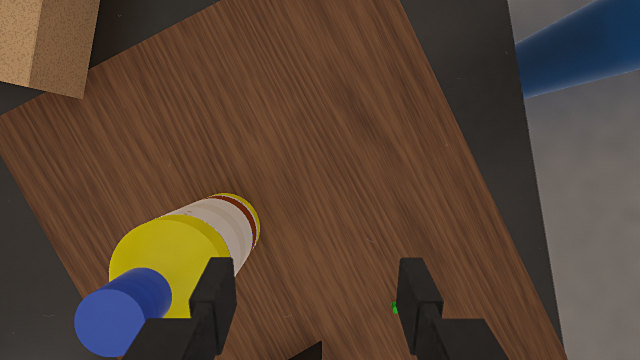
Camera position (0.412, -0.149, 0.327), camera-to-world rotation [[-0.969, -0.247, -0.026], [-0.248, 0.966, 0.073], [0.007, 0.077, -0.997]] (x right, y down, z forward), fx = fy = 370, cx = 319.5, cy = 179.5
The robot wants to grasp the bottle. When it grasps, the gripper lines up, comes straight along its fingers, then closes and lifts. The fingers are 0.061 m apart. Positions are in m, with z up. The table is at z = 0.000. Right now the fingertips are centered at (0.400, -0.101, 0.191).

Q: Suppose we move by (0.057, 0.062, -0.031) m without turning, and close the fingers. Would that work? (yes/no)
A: no
